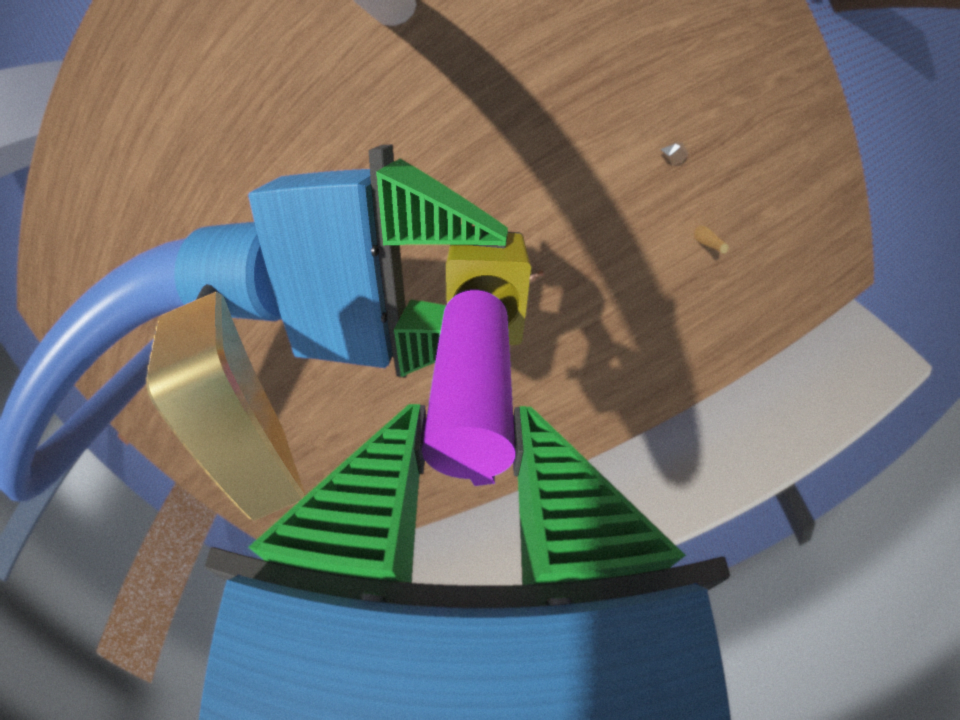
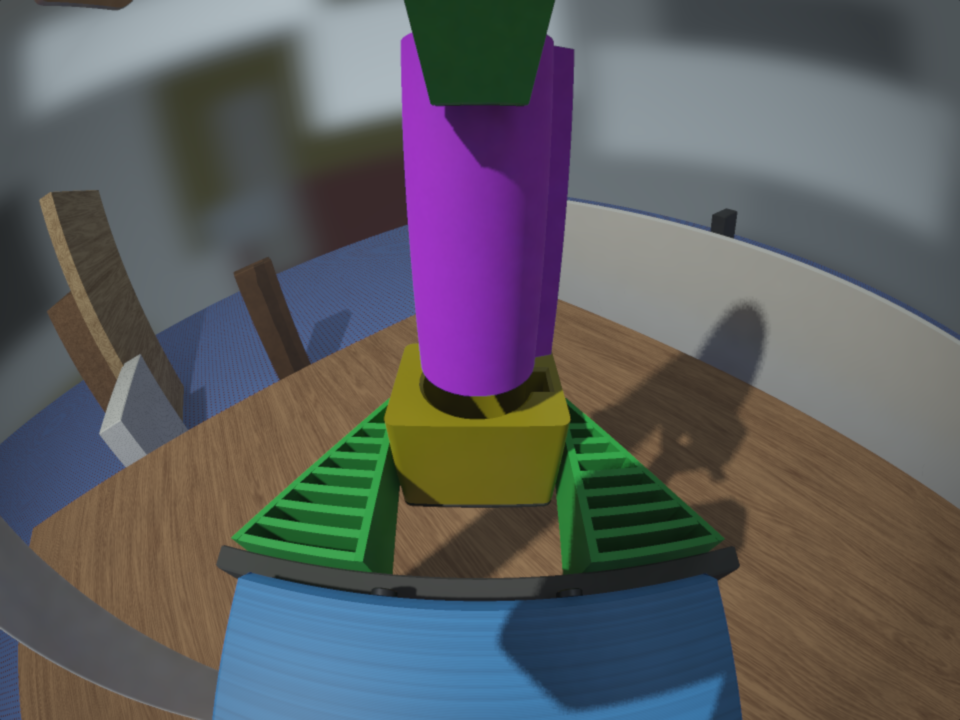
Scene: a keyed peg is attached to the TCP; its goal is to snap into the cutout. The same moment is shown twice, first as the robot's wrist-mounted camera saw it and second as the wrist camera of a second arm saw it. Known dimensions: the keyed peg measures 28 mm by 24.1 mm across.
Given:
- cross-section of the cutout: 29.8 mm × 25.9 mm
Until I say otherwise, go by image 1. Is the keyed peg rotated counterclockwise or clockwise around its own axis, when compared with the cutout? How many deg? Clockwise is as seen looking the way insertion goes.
Counterclockwise, 18°
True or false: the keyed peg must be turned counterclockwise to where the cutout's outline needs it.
False
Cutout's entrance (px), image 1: (486, 305)
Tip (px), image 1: (475, 317)
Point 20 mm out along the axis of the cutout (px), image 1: (487, 336)
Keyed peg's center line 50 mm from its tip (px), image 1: (470, 421)
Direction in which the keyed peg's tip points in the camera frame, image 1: [0.02, -0.66, 0.75]
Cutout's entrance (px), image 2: (477, 379)
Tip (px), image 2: (477, 359)
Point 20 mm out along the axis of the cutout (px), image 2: (477, 302)
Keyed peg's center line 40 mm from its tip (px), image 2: (477, 163)
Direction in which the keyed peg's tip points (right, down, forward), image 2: [0.00, 0.81, 0.58]
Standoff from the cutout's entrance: 8.7 mm
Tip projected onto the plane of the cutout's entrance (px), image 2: (477, 390)
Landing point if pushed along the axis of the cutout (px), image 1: (475, 305)
